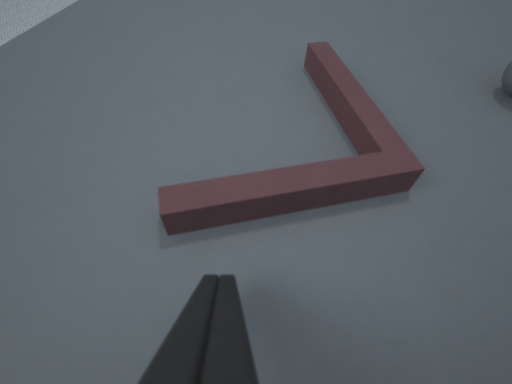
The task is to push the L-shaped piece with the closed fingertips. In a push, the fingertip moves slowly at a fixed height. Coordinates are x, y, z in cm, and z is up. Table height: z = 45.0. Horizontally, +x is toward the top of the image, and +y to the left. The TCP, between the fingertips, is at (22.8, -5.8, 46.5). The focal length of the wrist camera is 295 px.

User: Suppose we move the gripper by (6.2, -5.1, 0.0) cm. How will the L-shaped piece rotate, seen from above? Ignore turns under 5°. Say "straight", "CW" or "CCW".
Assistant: straight
